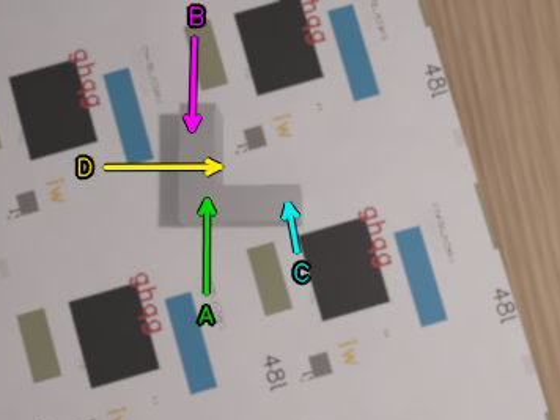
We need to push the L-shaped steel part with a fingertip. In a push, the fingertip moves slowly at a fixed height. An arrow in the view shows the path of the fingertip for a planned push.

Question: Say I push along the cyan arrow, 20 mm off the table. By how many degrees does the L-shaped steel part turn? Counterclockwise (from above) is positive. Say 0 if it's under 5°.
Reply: 25
